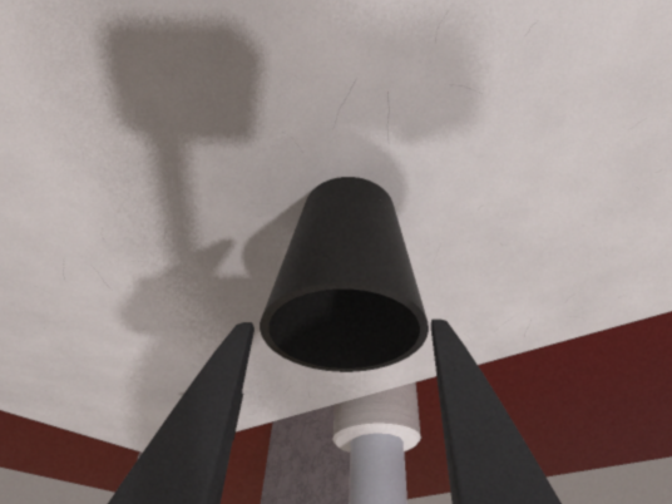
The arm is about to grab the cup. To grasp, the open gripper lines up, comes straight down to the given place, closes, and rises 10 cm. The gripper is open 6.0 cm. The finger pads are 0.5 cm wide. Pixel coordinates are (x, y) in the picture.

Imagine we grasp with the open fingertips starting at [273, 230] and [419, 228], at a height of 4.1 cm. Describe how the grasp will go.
It slips out as the fingers close.
